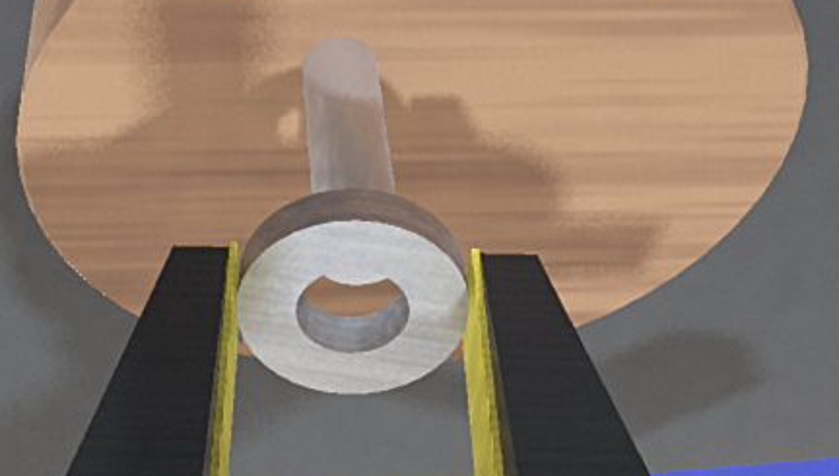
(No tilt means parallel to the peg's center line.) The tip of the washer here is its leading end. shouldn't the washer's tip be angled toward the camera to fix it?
yes
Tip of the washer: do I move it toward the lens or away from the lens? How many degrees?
Toward the lens, 15°
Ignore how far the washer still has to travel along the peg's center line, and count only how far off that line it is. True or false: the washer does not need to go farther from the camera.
False
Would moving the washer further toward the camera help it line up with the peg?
No
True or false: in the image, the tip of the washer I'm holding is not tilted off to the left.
True
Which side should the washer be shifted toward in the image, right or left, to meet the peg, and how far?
Right, 1 mm
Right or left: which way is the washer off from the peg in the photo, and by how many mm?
Left, 1 mm
